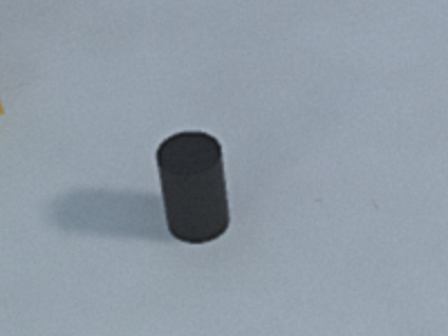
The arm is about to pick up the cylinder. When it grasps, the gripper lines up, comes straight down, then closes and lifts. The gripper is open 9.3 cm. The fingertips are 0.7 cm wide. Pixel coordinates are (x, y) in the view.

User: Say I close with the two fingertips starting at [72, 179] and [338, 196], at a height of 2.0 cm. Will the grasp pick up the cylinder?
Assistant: Yes
